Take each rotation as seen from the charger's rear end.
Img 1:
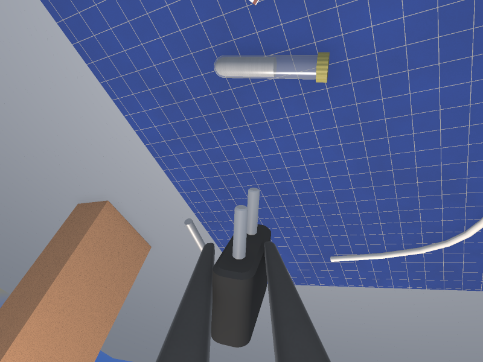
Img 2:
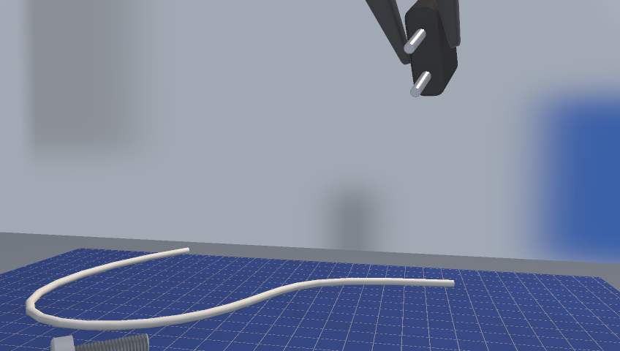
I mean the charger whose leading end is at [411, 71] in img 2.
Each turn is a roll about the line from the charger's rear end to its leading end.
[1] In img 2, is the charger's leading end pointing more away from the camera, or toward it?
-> toward

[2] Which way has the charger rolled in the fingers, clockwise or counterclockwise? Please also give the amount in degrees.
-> 15° counterclockwise
